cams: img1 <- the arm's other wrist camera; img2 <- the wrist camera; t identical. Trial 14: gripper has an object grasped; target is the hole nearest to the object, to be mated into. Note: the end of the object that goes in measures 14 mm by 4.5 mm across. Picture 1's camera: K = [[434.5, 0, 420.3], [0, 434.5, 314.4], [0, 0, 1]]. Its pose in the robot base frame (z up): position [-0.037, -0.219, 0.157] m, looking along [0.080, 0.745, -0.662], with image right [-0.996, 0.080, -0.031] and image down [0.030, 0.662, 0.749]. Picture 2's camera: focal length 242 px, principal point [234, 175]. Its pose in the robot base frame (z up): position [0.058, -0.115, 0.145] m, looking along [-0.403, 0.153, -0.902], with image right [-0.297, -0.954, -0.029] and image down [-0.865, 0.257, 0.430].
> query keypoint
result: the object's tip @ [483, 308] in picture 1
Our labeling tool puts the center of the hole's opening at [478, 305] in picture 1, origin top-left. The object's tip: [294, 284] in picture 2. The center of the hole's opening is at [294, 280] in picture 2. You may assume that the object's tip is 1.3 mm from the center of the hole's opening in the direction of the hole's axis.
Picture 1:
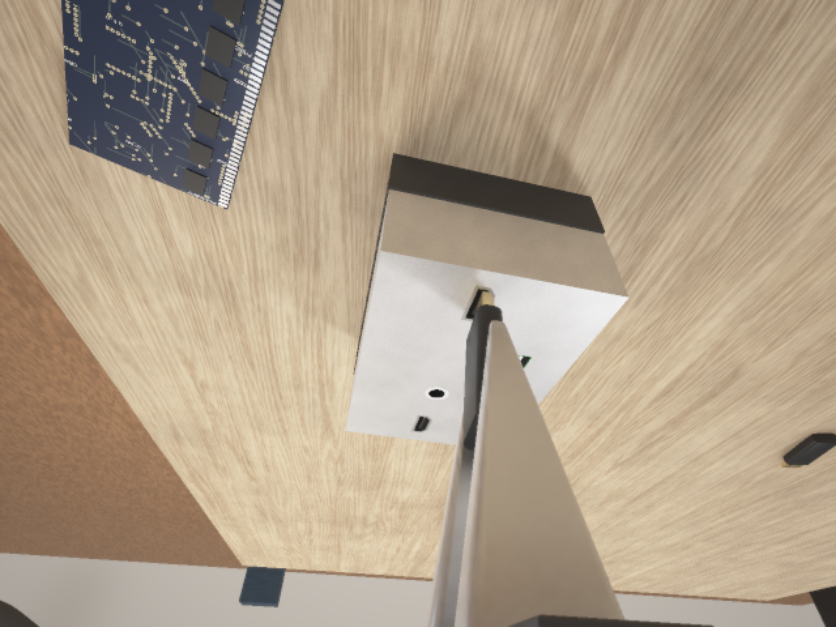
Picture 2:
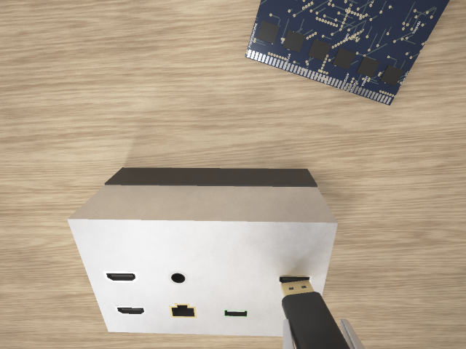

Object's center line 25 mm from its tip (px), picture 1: [483, 362]
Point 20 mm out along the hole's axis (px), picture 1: [482, 353]
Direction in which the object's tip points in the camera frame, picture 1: [0.11, -0.64, 0.76]
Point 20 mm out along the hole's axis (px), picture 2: [303, 319]
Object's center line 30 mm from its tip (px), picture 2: [320, 344]
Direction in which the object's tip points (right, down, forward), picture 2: [-0.10, -0.33, 0.94]
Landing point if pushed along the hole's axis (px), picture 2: [293, 282]
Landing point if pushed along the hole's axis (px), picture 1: [483, 305]
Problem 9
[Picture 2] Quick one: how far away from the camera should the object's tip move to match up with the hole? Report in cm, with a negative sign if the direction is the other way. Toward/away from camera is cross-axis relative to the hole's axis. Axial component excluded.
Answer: -0.2
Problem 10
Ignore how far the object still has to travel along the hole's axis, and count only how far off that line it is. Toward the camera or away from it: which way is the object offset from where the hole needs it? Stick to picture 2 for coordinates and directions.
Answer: Away
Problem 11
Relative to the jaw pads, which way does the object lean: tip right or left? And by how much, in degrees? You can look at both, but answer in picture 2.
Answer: Left, 8°
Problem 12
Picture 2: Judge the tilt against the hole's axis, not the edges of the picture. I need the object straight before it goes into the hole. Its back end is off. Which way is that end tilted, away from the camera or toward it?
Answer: Toward the camera.
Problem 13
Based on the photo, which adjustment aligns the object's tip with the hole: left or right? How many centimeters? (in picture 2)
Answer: 0.0 cm
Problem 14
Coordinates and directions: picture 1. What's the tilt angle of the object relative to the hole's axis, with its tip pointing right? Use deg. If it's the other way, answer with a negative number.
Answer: 3
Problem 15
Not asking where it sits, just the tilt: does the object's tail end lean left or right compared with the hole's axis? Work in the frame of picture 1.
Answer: Left
